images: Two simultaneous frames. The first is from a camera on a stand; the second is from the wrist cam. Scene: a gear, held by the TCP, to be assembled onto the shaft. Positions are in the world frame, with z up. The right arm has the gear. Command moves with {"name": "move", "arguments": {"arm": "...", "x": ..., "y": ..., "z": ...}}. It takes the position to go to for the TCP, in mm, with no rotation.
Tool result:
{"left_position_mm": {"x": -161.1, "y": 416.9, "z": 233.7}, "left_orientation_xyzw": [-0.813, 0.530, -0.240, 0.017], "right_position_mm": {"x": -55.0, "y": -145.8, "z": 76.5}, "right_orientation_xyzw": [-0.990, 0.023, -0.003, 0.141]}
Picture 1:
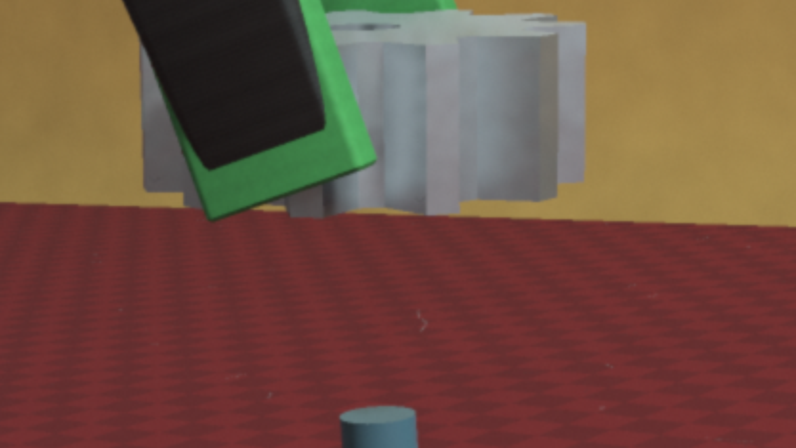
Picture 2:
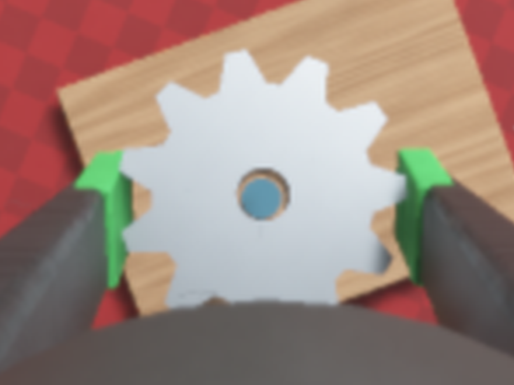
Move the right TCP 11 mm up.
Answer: {"name": "move", "arguments": {"arm": "right", "x": -55.0, "y": -145.8, "z": 87.5}}
